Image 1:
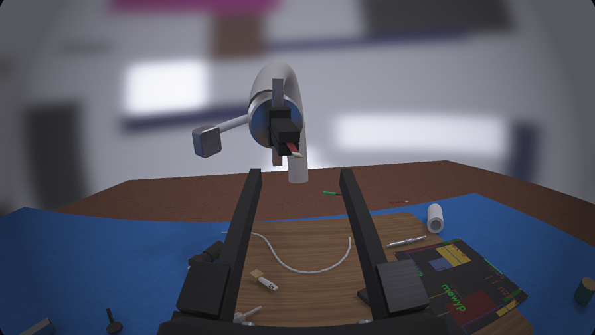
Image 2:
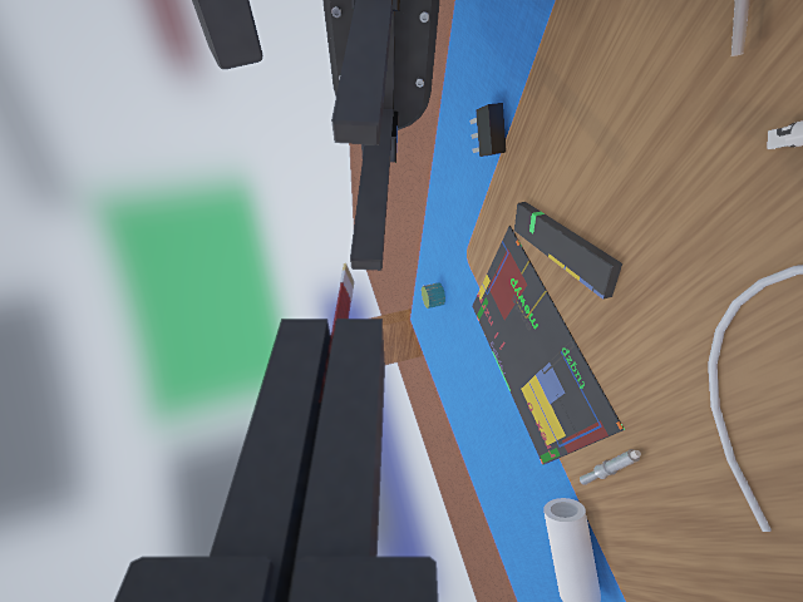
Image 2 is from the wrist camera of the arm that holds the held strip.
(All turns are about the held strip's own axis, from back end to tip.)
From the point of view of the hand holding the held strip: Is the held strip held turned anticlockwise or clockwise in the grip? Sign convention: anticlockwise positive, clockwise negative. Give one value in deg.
+14

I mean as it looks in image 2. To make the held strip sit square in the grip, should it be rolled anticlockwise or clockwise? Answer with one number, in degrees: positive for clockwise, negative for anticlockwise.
+14

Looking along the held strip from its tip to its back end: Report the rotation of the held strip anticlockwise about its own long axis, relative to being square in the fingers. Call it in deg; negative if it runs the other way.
-14
